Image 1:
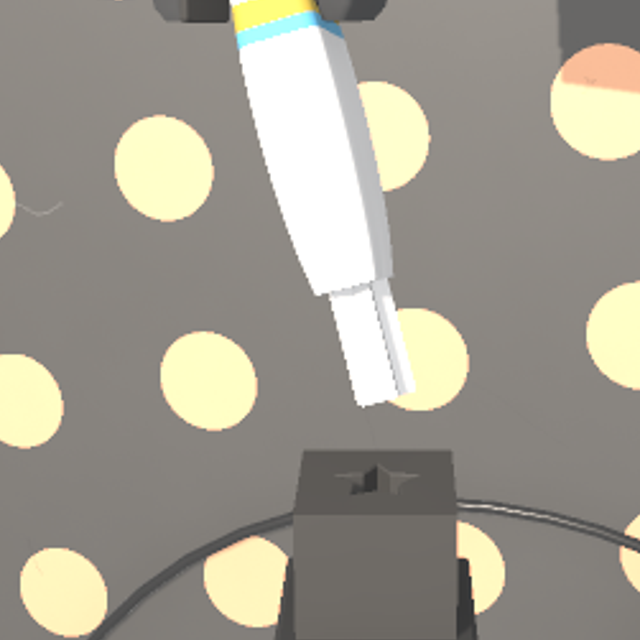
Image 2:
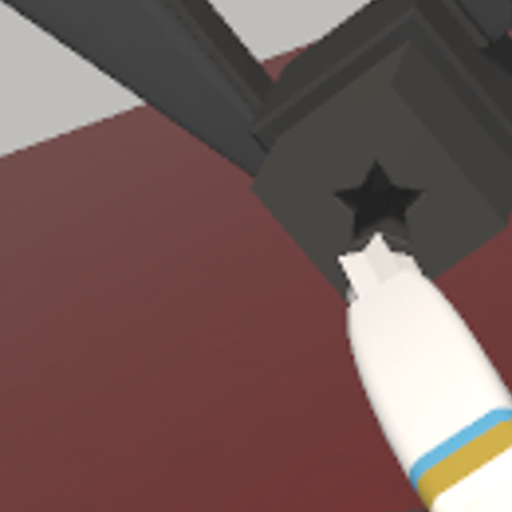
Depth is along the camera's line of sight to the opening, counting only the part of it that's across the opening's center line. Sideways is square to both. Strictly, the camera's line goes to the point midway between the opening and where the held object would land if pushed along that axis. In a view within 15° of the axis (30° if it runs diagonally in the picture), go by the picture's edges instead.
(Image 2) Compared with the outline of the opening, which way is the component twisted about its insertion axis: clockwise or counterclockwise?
It's twisted clockwise.
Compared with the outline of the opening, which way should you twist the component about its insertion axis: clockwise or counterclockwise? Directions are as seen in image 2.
Twist it counterclockwise.
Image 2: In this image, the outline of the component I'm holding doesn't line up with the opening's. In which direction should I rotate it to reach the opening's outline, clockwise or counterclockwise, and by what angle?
Counterclockwise, 10°.
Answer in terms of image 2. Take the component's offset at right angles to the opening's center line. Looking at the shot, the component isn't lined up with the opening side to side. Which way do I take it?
Left
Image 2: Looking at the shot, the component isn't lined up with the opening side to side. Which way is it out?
Right
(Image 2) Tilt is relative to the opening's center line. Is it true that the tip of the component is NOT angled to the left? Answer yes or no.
no
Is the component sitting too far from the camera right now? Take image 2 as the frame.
Yes
